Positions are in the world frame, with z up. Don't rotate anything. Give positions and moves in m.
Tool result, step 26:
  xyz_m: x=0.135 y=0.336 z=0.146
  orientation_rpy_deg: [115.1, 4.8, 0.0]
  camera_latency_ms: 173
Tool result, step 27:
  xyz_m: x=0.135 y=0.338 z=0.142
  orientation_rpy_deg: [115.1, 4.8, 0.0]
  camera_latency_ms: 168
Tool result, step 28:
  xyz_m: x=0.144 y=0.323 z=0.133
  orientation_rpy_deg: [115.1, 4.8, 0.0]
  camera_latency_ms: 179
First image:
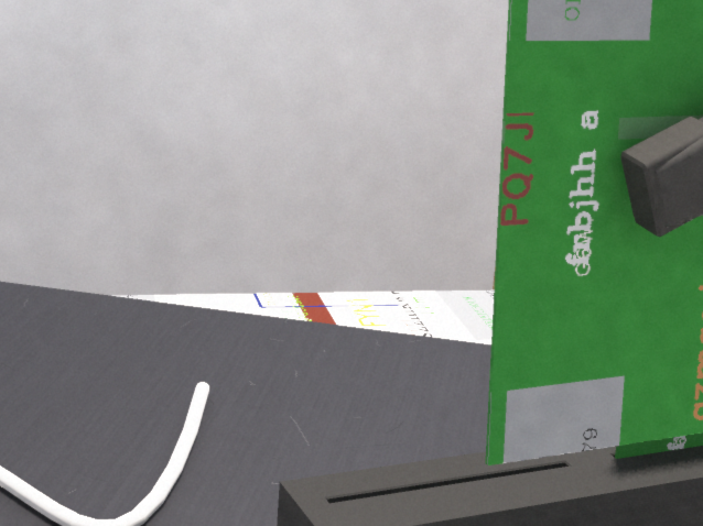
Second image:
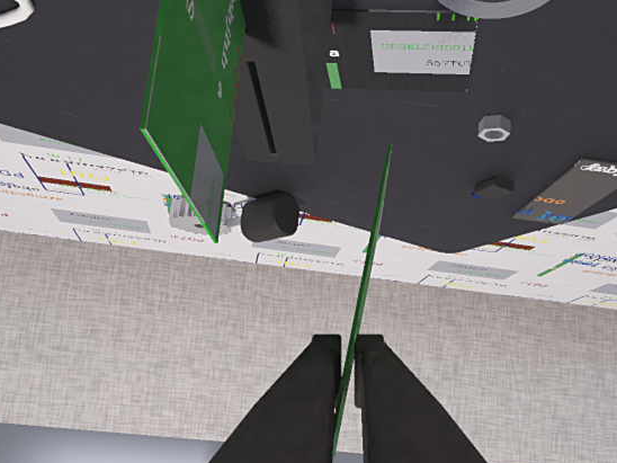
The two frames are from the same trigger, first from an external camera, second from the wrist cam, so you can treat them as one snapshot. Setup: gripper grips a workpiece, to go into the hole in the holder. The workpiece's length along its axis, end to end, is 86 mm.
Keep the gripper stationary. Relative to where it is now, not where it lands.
x=0.000 y=0.000 z=0.000
